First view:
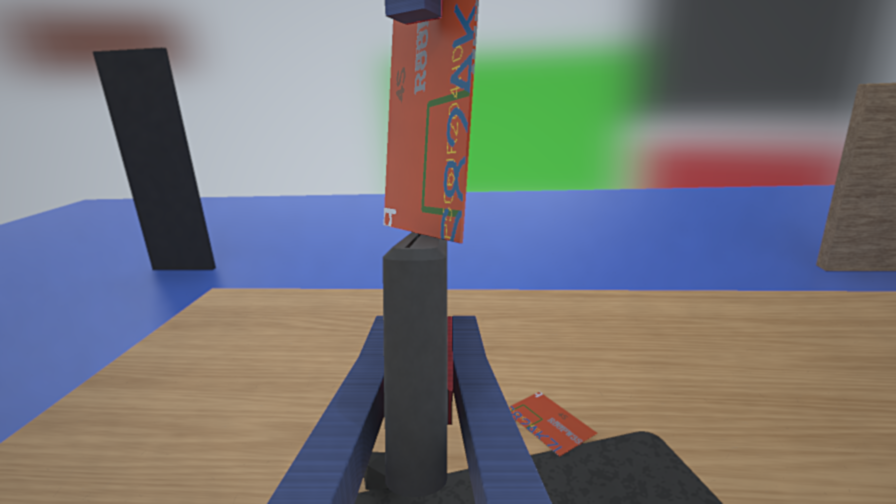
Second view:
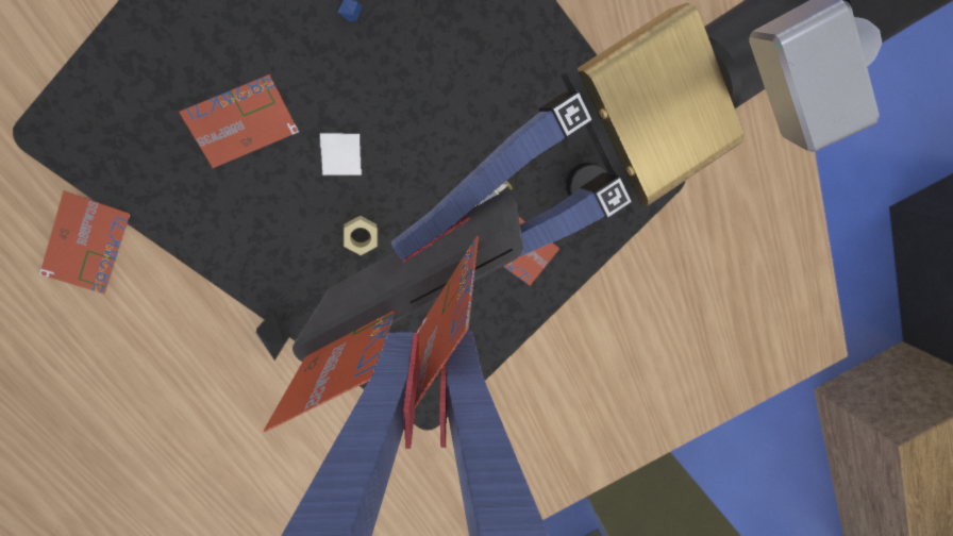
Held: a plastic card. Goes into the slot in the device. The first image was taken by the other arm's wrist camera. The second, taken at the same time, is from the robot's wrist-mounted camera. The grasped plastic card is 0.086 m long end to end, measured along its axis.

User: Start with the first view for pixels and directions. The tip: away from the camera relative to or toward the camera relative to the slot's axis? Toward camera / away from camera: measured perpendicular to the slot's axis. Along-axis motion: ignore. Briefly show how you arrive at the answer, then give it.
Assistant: The first view: tip at (416, 233), slot at (414, 239)
The second view: tip at (447, 284), slot at (460, 276)
Let g be the gap along the axis, d the offset away from the first view's camera, and s the offset to the right in the first view
s ≈ 0.6 mm
In the first view it looks 1.9 mm out along the axis: 1.0 g + 0.07 d = 1.9
In the second view it looks -5.3 mm across the axis (right is positive): -0.75 d - 0.66 s = -5.3
Solving: g = 1.4 mm, d = 6.5 mm
Answer: away
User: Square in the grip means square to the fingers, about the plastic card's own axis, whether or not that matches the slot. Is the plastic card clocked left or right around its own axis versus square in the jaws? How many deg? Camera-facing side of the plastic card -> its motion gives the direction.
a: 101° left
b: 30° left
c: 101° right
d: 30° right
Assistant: b
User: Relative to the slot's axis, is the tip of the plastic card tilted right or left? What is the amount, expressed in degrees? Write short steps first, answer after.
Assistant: Tip at (416, 233)
50 mm back along its center line: (426, 63)
If it were straight, that would be at (415, 63)
The difference has a component of 10.3 px right
At about 3.41 px/mm, that's 10.3 / 3.41 = 3.0 mm
Its tail end leans asin(3.0 / 50) = 3° that way, so its tip points left
Answer: left, 3°
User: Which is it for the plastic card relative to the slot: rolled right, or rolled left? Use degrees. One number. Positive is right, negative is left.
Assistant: +29
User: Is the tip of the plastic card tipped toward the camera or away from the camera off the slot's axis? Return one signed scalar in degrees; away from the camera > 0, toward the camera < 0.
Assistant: +1
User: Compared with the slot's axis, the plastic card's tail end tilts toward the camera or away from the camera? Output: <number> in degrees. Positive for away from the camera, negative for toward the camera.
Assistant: -1
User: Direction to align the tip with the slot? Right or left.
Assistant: left
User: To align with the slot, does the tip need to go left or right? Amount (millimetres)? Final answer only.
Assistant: left, 0.6 mm
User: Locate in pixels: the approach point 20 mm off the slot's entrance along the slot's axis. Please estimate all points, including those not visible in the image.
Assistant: (414, 170)
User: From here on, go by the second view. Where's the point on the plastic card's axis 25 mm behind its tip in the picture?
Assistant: (441, 308)
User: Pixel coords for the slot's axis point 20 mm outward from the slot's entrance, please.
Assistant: (457, 297)
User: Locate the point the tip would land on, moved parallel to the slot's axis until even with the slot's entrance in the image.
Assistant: (447, 282)
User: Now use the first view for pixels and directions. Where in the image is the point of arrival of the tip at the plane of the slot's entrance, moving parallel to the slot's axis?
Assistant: (416, 237)
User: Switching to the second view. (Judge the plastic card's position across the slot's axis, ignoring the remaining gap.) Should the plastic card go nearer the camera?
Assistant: Yes
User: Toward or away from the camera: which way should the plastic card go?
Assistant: Toward the camera
